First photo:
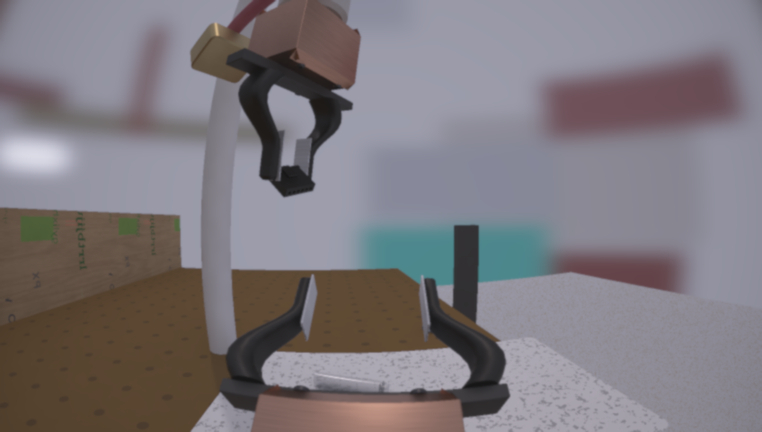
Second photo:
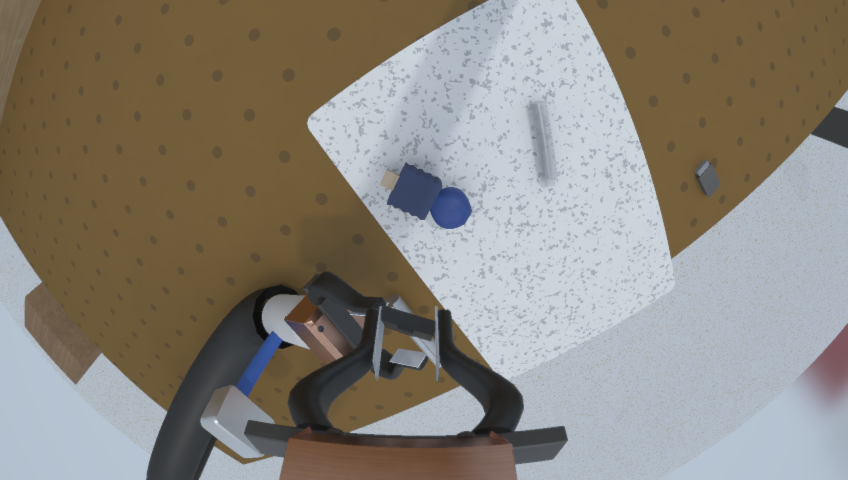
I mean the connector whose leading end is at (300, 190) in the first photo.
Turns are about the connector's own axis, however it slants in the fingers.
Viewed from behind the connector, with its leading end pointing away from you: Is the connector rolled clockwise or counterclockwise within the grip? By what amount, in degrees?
16.9 degrees clockwise
